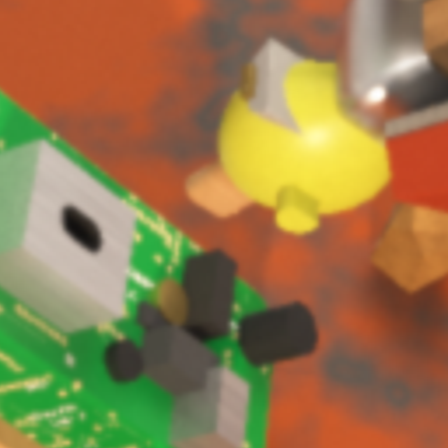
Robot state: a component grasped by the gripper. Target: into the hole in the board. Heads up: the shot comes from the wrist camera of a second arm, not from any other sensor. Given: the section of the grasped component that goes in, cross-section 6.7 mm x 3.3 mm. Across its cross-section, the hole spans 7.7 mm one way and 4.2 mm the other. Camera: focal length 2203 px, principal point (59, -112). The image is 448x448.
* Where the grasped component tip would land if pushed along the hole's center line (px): (76, 236)

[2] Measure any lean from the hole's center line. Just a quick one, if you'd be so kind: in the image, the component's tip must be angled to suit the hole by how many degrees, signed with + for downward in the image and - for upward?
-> -9.9°

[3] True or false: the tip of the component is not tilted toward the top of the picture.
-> True
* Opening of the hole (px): (81, 228)
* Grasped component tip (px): (207, 197)

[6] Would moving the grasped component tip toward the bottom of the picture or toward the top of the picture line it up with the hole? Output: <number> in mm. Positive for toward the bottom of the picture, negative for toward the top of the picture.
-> -1

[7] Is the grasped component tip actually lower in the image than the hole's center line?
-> Yes
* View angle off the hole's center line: 53.0 degrees
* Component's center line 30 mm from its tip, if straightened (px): (439, 127)

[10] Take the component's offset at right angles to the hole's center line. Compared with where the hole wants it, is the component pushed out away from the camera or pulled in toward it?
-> Pulled in
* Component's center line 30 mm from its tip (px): (406, 84)
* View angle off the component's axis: 51.4 degrees
